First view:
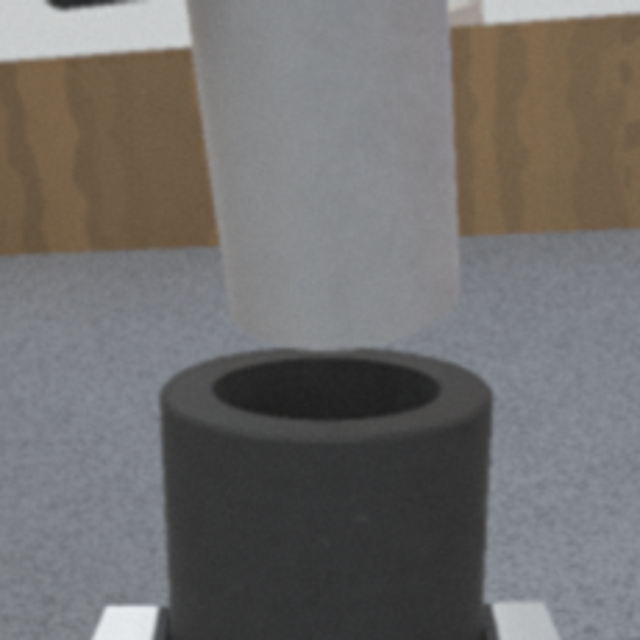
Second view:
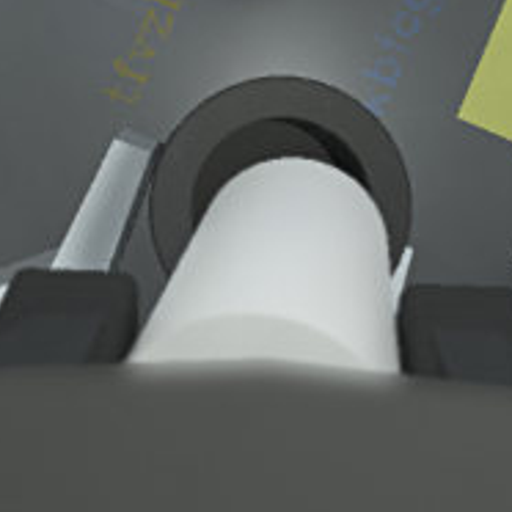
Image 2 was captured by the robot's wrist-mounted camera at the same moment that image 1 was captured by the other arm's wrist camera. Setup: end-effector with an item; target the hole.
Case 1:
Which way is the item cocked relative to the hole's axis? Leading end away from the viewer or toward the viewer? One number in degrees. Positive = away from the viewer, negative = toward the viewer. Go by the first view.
13
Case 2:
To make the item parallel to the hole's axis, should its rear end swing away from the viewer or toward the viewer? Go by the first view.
away
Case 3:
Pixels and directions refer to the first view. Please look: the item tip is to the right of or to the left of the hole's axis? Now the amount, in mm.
right, 2 mm
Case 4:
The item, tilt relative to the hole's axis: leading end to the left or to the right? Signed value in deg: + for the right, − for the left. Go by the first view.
5
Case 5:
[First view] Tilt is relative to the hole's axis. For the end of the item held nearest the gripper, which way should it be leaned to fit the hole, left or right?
right
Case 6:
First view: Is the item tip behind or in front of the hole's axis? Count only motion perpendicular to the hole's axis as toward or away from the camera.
in front
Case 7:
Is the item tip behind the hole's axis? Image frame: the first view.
no
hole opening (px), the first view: (326, 387)
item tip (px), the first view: (344, 294)
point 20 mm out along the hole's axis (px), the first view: (326, 161)
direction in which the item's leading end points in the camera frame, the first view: [0.09, 0.77, 0.64]
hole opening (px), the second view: (282, 208)
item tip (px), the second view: (293, 250)
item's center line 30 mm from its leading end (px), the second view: (271, 355)
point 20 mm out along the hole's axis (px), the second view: (303, 221)
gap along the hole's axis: 9 mm
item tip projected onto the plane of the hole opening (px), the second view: (283, 242)
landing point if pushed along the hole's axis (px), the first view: (343, 398)
